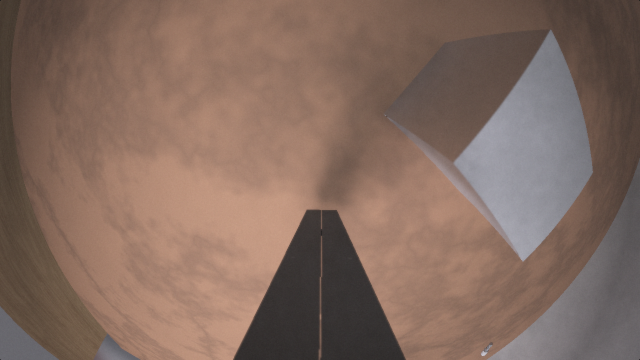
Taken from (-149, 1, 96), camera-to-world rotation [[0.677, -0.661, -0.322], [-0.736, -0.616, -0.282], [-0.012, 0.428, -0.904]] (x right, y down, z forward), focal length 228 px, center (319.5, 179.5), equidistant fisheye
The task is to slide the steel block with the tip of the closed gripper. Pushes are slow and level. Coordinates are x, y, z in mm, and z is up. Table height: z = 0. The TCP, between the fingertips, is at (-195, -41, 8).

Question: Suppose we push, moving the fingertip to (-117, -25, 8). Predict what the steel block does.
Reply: It slides, and turns clockwise by about 50° (seen from above).

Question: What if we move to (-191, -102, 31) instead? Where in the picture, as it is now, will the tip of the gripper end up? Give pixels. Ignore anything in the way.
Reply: (412, 301)
